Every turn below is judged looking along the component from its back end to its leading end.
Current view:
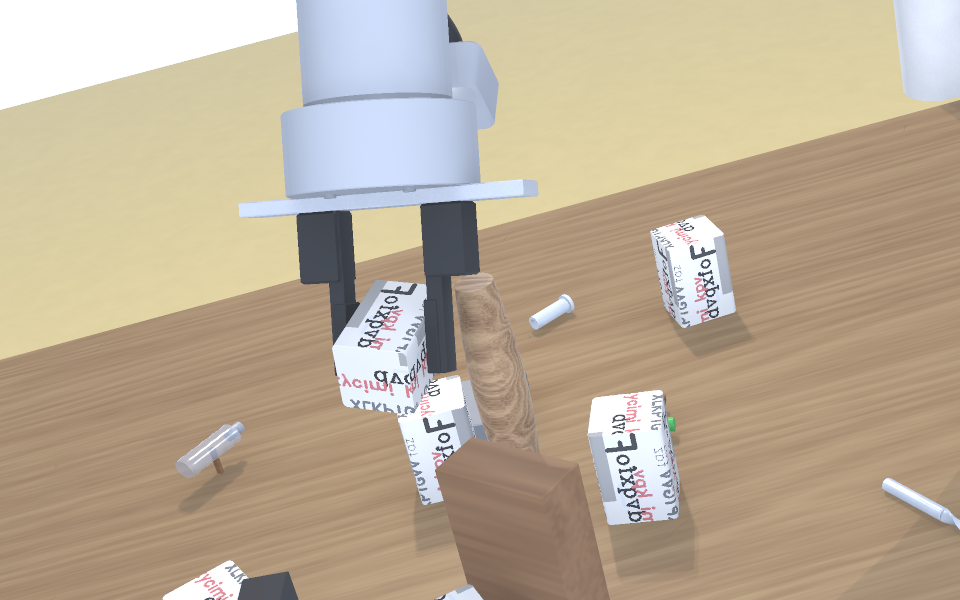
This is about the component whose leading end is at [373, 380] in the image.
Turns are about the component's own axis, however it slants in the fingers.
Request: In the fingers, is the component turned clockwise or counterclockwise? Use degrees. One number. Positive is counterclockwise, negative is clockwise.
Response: +9
